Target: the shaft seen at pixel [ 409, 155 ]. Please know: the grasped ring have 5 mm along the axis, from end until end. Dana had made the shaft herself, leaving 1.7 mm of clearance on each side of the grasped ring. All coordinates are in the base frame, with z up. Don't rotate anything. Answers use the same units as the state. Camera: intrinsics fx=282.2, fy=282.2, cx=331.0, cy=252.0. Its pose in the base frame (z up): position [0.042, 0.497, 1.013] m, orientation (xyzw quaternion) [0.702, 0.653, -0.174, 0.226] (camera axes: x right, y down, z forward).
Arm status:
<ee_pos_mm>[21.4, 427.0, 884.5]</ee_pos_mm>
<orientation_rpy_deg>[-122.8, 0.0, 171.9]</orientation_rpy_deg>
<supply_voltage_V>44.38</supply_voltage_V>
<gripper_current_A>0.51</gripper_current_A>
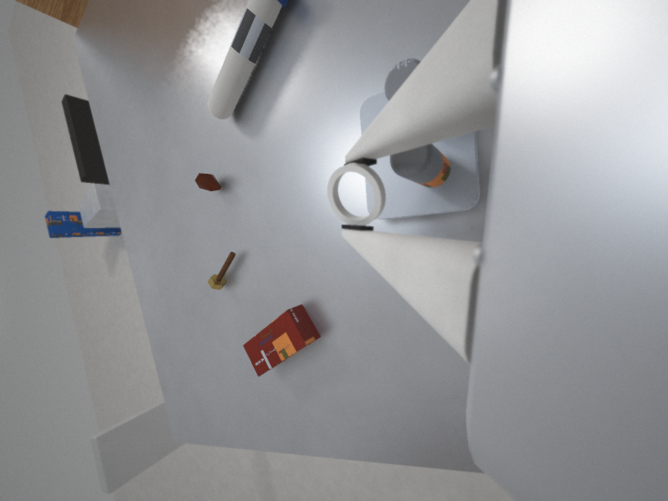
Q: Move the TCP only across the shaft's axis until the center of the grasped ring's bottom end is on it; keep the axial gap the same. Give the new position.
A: [6.9, 451.1, 884.5]
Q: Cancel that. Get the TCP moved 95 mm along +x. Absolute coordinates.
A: [116.4, 427.0, 884.5]
